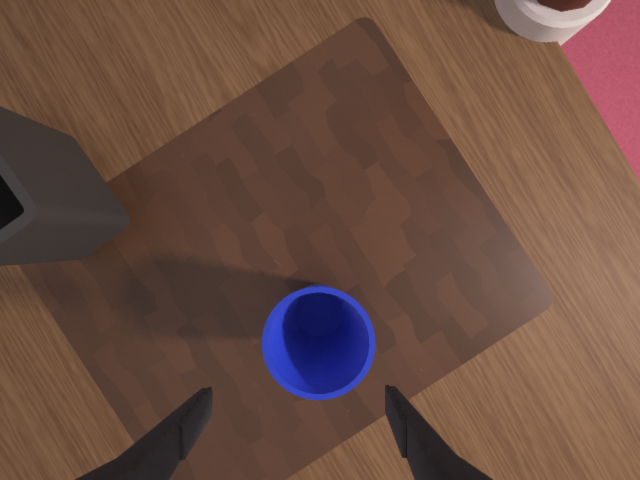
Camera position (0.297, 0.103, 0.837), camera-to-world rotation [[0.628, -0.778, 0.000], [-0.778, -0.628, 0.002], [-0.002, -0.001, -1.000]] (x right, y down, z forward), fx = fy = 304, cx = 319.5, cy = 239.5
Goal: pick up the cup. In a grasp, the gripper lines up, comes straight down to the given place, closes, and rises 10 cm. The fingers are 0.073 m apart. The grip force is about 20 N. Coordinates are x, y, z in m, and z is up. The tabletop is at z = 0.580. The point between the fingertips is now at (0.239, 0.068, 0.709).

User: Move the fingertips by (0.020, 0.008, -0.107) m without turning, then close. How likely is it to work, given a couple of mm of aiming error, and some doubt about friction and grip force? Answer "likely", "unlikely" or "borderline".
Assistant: likely

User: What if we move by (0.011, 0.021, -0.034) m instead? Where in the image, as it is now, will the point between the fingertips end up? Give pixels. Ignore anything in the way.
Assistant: (285, 325)

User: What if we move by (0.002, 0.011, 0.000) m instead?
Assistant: (281, 379)
